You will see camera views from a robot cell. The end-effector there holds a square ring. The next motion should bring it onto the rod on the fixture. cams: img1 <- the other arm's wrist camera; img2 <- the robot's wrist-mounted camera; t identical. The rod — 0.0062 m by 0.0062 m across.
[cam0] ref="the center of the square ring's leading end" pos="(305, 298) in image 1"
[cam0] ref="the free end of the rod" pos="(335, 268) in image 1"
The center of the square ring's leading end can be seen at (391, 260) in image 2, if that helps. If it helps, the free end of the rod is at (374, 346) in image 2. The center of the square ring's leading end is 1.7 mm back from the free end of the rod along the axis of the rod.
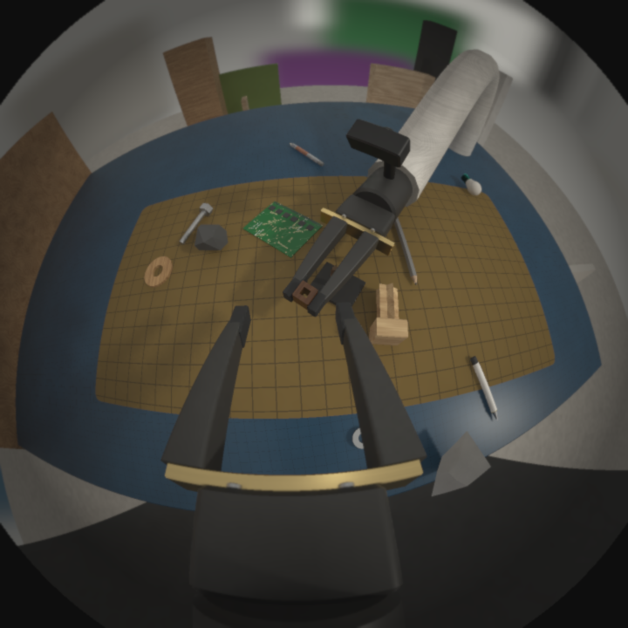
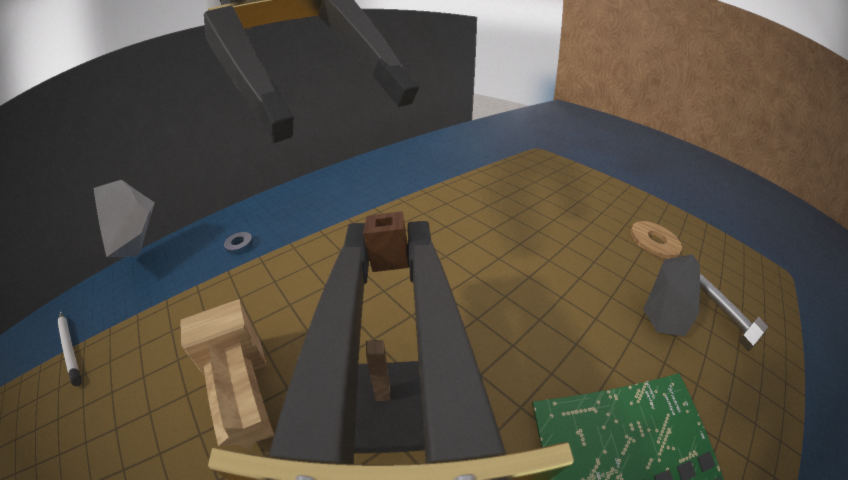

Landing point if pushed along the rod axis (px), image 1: (305, 299)
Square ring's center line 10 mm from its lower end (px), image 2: (387, 240)
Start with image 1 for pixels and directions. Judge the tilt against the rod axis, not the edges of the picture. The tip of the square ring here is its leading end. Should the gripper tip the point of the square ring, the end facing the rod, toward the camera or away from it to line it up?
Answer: Toward the camera
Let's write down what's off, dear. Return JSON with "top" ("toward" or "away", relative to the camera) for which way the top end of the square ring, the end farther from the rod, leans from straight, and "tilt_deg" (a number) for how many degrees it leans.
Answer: {"top": "toward", "tilt_deg": 8}
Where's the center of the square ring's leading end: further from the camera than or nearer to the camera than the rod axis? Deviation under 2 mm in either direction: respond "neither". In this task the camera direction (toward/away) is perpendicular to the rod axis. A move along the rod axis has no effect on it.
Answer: Nearer
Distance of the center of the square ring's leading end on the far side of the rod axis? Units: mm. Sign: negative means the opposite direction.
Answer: -35.3
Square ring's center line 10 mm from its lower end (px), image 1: (305, 295)
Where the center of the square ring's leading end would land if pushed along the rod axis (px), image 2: (391, 262)
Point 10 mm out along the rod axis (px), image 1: (336, 262)
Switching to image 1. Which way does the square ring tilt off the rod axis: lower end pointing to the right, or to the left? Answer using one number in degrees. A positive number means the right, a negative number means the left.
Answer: -3
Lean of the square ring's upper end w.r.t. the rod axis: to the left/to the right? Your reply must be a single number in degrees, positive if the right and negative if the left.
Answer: 3
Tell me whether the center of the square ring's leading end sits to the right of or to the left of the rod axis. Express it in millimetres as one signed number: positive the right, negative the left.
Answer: -27.7
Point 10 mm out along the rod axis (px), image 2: (371, 328)
